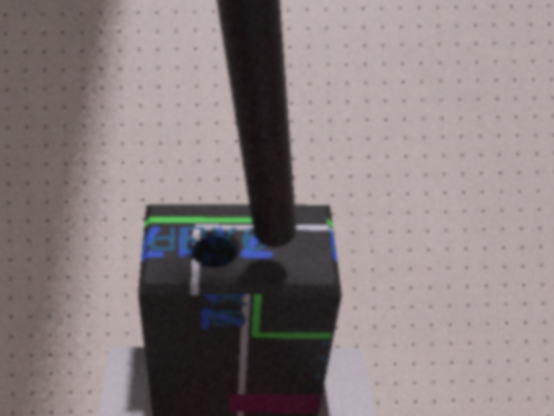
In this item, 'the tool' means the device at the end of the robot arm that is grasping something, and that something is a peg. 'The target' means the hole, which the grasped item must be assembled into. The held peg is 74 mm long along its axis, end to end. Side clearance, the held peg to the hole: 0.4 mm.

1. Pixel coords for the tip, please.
x=275, y=229
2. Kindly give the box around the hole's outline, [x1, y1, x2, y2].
[190, 233, 236, 264]
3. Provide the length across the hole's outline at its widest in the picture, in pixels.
46 px
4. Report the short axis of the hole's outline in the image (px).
32 px
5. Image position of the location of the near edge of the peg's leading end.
x=275, y=247
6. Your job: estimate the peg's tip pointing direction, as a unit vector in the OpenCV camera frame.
[0.15, 0.42, 0.90]
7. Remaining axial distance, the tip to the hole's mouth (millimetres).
6 mm
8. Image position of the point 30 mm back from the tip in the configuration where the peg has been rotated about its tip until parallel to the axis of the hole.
x=293, y=9
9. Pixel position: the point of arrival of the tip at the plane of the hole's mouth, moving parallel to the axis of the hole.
x=272, y=261
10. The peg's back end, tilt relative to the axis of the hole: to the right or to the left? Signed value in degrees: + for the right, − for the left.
-7.5
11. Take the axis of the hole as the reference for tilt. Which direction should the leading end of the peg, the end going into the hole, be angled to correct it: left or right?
left
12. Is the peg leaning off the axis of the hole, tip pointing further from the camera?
yes
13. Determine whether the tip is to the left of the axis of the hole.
no
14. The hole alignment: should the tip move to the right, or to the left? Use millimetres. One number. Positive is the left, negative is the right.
8
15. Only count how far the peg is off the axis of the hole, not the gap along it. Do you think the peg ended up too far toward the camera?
Yes
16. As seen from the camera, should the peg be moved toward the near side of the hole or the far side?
far
